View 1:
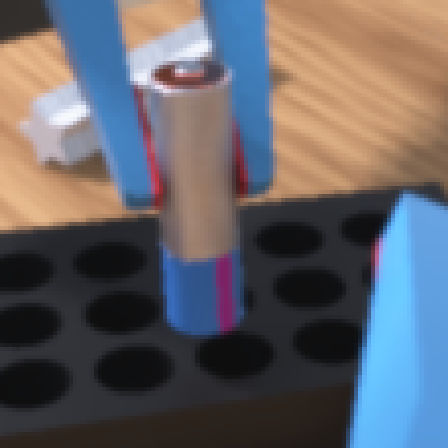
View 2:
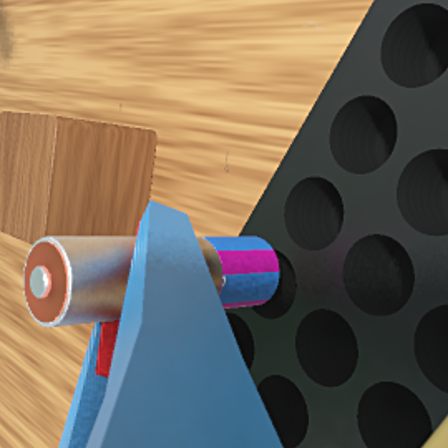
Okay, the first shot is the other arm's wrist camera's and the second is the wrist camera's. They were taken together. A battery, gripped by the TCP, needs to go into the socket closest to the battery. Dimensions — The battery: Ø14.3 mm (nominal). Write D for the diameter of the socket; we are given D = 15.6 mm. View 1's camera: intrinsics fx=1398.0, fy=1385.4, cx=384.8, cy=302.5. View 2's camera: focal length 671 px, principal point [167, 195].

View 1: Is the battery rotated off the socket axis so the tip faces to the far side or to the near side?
near side

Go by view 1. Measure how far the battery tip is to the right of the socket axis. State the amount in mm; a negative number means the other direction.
-5.2

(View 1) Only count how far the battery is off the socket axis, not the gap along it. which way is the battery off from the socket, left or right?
left

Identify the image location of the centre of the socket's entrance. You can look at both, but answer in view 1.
[234, 354]

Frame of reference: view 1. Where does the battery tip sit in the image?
[205, 315]

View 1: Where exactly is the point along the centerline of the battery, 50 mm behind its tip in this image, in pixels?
[189, 73]

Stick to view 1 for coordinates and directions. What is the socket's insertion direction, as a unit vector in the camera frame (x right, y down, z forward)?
[-0.03, 0.82, 0.57]

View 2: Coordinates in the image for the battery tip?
[253, 270]

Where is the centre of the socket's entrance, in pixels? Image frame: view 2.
[269, 283]

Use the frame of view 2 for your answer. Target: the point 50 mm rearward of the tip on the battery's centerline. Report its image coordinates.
[44, 281]

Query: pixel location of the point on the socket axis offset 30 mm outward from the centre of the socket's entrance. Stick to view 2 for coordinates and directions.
[163, 288]

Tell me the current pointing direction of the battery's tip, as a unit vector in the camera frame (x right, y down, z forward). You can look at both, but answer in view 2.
[0.75, 0.04, 0.66]

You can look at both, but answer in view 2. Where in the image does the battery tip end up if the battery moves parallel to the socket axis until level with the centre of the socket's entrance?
[283, 269]

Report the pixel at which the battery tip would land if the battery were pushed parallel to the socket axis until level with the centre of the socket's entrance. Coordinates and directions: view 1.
[207, 354]
